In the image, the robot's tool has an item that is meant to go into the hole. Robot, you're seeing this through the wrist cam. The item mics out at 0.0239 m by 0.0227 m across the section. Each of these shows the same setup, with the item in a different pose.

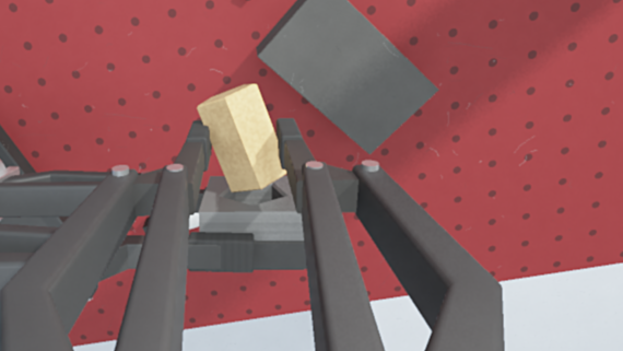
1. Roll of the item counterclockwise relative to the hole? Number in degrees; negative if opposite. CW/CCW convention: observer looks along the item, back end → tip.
2

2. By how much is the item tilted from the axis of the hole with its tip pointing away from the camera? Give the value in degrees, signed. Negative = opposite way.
-1

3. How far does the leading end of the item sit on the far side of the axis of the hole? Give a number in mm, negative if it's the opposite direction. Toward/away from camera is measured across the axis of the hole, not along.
-1.2

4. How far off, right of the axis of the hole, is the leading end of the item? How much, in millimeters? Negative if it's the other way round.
2.9

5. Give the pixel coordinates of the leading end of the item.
(260, 179)

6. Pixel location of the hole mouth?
(253, 191)

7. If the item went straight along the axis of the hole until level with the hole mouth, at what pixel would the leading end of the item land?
(260, 192)

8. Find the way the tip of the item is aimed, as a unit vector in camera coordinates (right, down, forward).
[0.36, 0.91, 0.20]

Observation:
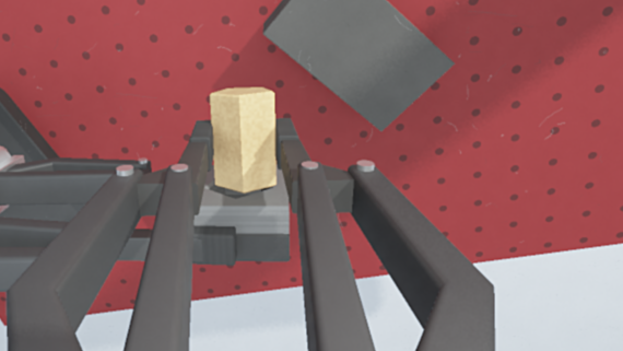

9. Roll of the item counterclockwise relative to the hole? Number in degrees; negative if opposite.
0

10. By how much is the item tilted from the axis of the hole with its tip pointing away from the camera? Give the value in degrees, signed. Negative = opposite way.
-4

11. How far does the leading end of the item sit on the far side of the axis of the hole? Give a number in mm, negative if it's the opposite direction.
-2.0

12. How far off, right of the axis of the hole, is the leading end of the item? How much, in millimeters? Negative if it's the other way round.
2.7

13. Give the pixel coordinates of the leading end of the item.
(246, 182)

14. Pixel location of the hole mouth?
(239, 183)

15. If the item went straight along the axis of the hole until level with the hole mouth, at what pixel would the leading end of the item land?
(246, 184)

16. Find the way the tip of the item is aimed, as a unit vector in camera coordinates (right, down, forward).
[0.05, 0.97, 0.25]
